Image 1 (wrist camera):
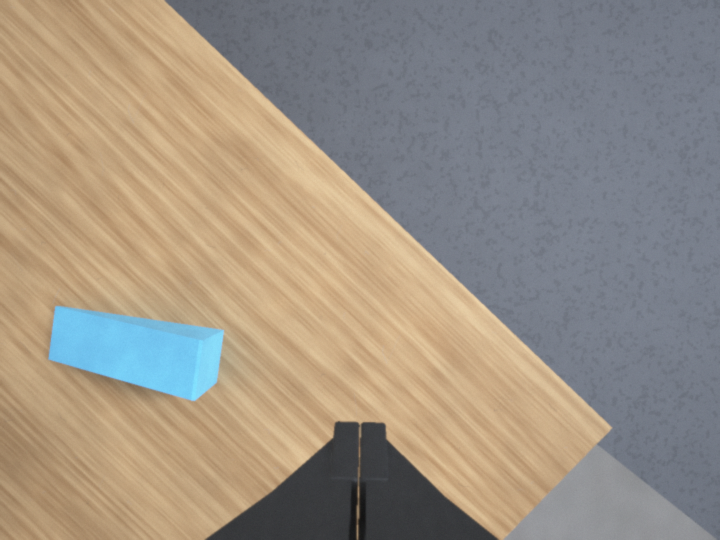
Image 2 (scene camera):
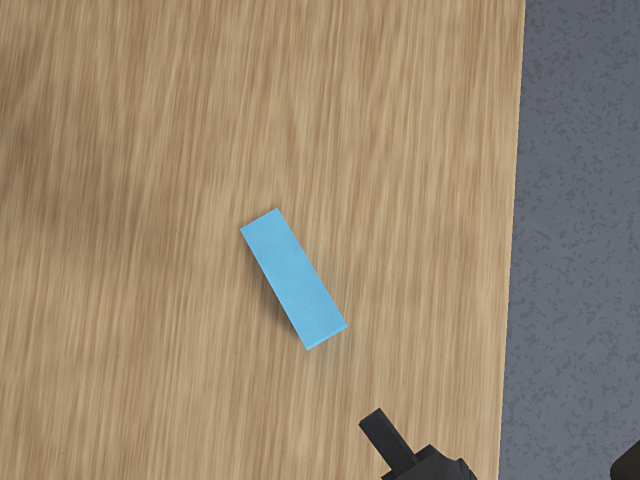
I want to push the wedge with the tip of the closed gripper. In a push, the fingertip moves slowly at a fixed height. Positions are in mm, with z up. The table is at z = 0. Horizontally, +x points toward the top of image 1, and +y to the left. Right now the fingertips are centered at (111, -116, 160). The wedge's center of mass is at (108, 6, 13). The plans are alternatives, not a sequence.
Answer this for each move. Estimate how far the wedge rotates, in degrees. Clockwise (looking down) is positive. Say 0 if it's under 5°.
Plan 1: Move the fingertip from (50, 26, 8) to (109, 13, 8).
17
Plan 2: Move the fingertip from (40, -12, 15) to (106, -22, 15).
-25
